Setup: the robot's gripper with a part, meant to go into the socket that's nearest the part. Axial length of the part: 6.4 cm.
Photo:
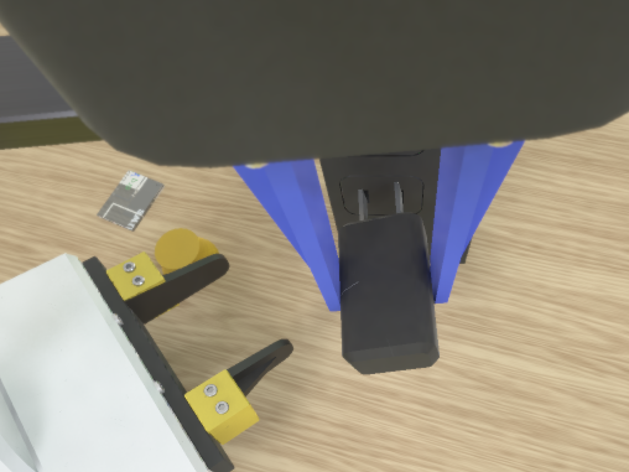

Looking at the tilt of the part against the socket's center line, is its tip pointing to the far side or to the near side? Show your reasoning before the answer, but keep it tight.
Tip at [380, 190]
50 mm back along its center line: [389, 323]
If it were straight, that would be at [372, 325]
The difference has a component of 1.8 px to the near side
At about 1.09 px/mm, that's 1.8 / 1.09 = 1.7 mm
Its tail end leans asin(1.7 / 50) = 2° that way, so its tip points to the far side
Answer: far side
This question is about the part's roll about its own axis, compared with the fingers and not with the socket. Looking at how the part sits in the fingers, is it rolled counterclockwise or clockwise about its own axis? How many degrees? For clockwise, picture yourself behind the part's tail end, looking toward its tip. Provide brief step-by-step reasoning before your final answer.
Across its tip, its midline runs from [360, 194] to [399, 186]
Square in the fingers, that would run from [359, 192] to [400, 188]
So it's rolled about 11° counterclockwise
Answer: 11° counterclockwise
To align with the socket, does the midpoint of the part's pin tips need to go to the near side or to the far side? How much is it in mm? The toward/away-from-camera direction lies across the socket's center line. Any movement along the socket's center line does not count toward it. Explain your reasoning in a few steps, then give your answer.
Tip at [380, 190], socket at [382, 196]
Gap along the axis ≈ 2.4 mm
Pushed straight in, it lands at [380, 184]
Its miss has a component of 12.0 px to the near side
Scale that way ≈ 1.74 px/mm
Offset = 12.0 / 1.74 = 6.9 mm
Answer: 6.9 mm to the far side
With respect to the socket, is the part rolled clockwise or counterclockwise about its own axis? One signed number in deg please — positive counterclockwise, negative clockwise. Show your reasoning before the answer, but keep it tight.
Across its tip, its midline runs from [360, 194] to [399, 186]
Matched to the socket, that would run from [359, 192] to [400, 188]
So it's rolled about 11° counterclockwise
Answer: 11
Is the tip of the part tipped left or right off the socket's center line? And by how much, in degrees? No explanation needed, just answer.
6° left
